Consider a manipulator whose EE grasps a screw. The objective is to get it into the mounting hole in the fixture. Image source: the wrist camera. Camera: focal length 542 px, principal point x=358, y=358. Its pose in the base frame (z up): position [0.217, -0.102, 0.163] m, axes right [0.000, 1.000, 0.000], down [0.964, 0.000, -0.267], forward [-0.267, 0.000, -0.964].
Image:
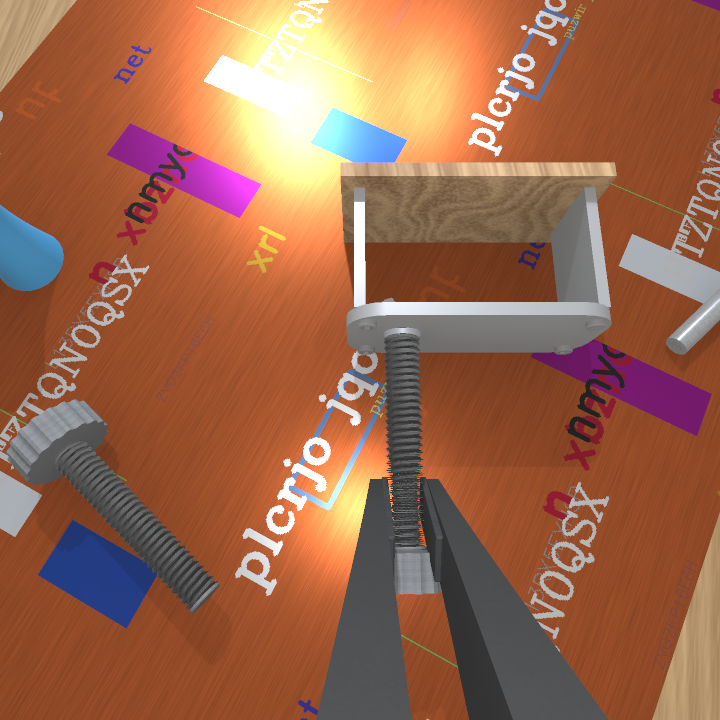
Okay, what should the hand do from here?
It's lined up and straight, so guide it straight in.
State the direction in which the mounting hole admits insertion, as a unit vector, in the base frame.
[-1.00, 0.00, 0.00]
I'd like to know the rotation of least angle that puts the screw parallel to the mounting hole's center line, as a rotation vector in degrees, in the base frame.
[0, 0, 0]
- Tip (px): x=401, y=338
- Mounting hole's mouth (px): x=402, y=333
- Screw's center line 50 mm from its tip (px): x=406, y=528
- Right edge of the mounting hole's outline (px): x=422, y=333
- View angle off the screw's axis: 72.5°
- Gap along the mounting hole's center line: 0.001 m
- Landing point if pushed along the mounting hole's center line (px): x=401, y=333
